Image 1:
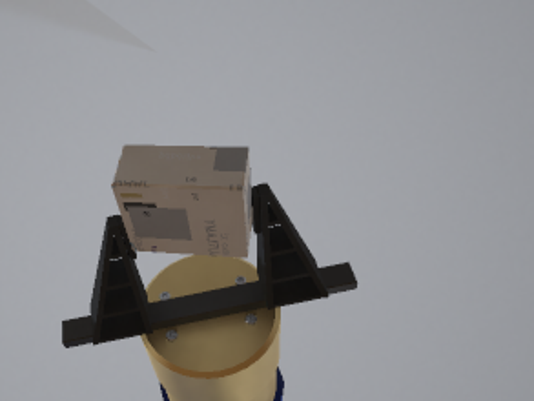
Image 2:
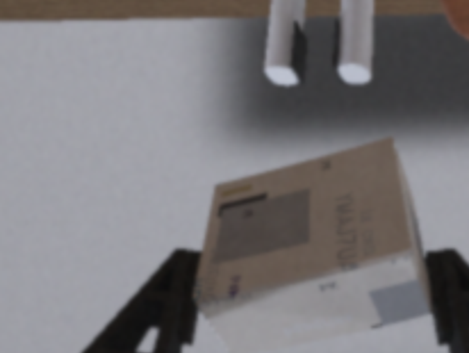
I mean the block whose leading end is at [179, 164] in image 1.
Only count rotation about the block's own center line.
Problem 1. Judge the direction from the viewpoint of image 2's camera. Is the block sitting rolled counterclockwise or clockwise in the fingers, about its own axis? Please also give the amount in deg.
19° counterclockwise
